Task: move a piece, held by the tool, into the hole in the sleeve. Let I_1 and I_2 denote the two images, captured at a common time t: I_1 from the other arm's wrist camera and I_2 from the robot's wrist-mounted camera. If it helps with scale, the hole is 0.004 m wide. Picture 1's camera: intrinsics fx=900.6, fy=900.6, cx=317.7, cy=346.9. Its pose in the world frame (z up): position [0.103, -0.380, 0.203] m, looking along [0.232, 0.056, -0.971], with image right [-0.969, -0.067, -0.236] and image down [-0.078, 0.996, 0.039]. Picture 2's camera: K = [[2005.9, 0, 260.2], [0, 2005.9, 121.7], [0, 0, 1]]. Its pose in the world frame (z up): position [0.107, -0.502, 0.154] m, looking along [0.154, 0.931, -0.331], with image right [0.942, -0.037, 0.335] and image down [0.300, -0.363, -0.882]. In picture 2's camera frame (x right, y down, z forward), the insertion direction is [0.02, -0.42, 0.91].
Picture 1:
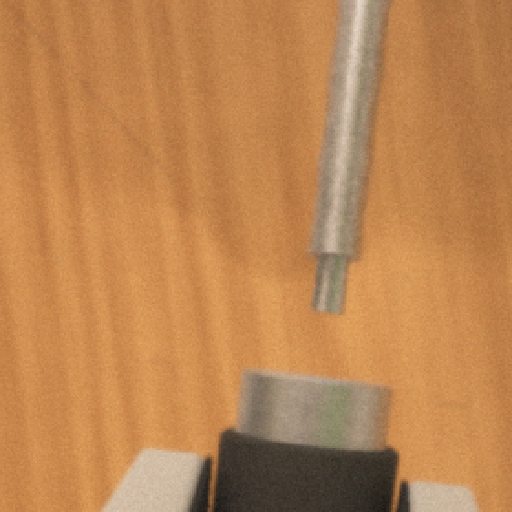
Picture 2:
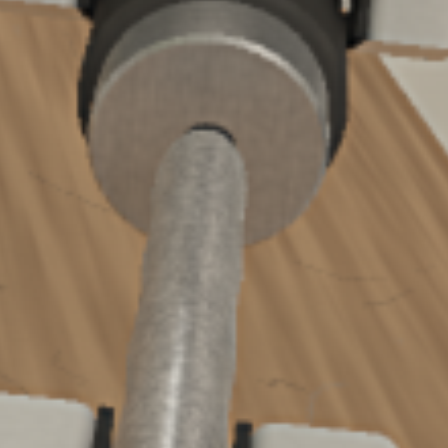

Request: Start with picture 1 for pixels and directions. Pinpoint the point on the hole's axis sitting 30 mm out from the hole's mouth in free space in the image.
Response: (349, 113)
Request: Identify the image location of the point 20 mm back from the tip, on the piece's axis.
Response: (349, 130)
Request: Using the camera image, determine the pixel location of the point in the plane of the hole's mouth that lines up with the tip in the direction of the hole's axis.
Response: (319, 377)
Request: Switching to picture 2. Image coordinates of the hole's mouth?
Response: (207, 148)
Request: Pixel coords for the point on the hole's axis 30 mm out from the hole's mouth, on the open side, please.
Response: (182, 377)
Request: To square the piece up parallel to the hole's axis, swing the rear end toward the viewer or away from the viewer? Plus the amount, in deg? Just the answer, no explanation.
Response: 0 degrees
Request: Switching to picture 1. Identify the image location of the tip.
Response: (327, 312)
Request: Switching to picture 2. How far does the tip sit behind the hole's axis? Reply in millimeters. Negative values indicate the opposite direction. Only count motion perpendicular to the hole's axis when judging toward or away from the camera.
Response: -3.2
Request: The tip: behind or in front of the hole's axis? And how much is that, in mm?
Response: 3.2 mm in front
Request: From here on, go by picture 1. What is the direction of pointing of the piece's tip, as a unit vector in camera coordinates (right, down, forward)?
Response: [-0.12, 0.99, -0.02]
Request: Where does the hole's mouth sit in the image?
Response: (317, 377)
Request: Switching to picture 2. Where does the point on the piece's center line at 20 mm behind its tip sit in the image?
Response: (187, 304)
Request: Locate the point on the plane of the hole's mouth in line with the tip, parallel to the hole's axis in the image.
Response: (209, 108)
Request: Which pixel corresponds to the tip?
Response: (204, 152)
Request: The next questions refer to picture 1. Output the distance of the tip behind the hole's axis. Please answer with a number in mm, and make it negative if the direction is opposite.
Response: -3.2
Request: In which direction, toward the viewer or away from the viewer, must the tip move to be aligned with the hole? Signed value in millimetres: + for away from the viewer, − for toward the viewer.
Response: +3.2
